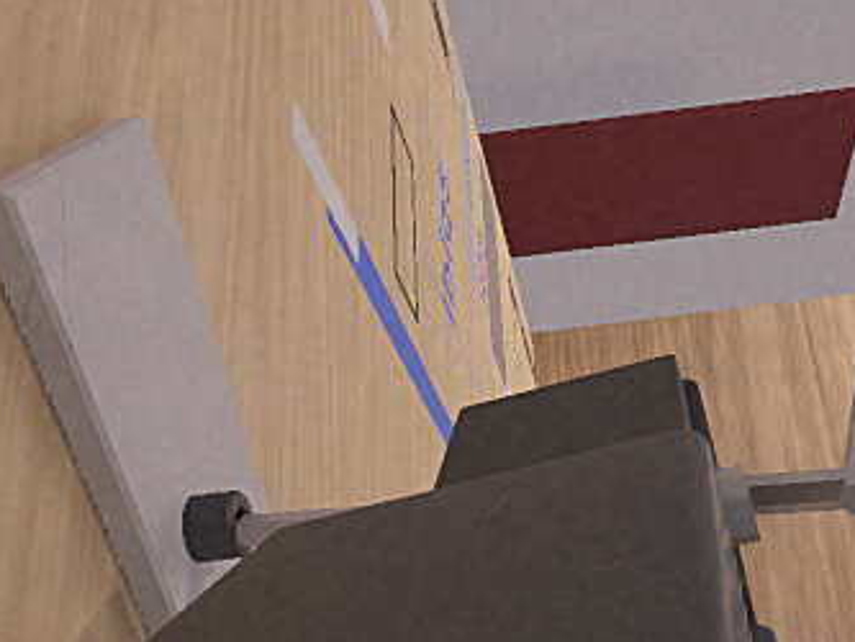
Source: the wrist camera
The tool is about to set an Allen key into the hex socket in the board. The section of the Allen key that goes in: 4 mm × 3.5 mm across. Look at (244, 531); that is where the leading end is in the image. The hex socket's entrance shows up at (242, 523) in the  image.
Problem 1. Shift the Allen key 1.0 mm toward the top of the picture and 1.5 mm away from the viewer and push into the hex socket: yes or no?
No. Swing the Allen key's back end 21° away from the viewer, pivoting on its leading end. Then make that move, and slide it straight in.
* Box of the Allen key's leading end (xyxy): [234, 515, 255, 546]
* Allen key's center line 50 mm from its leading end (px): (619, 504)
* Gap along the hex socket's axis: 0.7 mm
